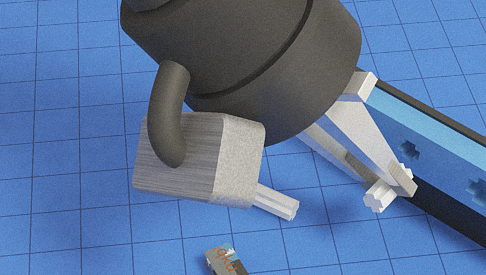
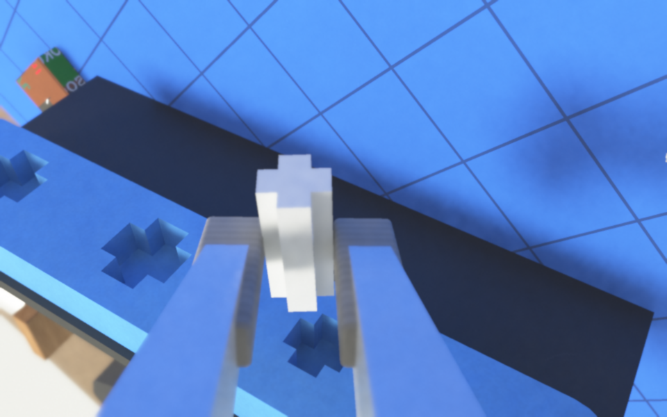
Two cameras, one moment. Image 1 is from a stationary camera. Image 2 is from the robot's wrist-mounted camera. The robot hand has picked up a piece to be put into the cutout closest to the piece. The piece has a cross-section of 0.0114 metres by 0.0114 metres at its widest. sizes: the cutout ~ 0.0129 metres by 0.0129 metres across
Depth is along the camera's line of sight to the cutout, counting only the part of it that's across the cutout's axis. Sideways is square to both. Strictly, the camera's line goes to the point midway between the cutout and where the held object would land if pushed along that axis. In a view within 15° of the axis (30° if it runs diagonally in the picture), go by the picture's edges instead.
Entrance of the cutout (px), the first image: (408, 150)
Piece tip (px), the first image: (402, 172)
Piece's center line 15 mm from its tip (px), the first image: (386, 188)
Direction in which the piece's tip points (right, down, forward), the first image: [0.64, -0.54, 0.55]
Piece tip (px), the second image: (303, 285)
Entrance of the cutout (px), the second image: (319, 344)
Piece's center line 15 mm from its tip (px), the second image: (298, 232)
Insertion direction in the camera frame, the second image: [-0.02, 0.68, 0.73]
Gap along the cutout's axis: 12.6 mm
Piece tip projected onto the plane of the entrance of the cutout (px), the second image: (304, 322)
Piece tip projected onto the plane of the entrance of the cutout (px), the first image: (416, 158)
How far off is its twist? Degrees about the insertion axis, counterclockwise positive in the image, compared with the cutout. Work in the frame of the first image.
+32
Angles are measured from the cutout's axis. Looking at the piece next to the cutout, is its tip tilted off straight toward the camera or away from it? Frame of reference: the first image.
Its tip is tilted off away from the camera.
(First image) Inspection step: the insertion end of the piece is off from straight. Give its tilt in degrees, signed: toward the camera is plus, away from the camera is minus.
-2°
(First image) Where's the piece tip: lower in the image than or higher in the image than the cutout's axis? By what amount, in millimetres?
5.8 mm lower
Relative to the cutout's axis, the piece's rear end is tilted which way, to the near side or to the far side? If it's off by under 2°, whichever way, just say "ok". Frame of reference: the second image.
ok
